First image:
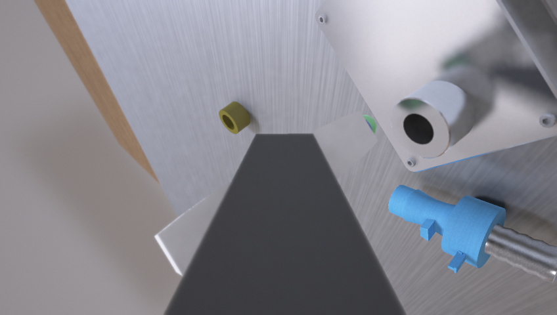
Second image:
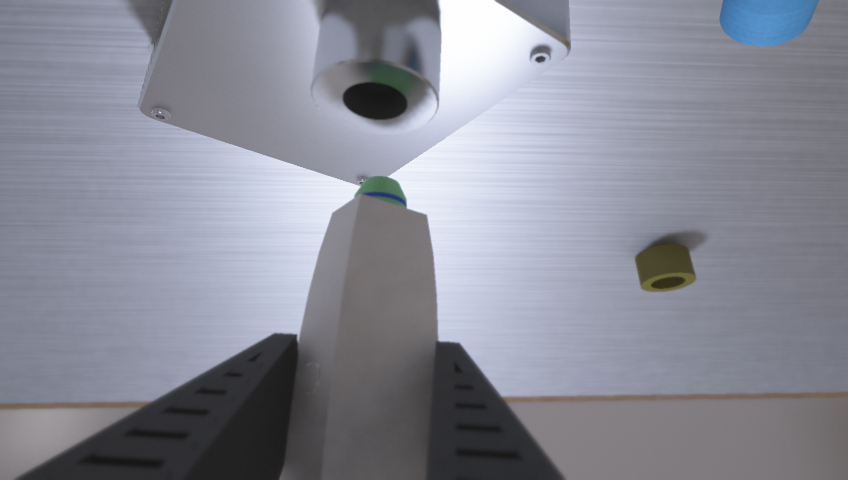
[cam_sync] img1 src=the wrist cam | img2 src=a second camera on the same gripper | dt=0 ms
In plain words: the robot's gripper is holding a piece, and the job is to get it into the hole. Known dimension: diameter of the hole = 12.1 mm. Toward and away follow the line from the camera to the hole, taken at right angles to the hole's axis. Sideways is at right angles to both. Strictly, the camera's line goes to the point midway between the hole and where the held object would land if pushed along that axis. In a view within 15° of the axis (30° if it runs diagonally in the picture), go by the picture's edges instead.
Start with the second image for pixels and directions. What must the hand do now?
Shift the piece 2.8 mm left and 13.1 mm toward the camera. Then guide it straight in.
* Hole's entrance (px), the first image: (417, 129)
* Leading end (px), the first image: (368, 124)
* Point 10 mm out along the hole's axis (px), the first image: (400, 142)
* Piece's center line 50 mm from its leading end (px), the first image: (258, 195)
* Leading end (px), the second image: (381, 184)
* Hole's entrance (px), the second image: (375, 102)
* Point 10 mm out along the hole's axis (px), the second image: (370, 149)
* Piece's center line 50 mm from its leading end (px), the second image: (358, 449)
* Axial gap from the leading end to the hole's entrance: 10.2 mm
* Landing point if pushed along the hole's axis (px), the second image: (385, 139)
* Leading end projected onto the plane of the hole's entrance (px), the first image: (386, 112)
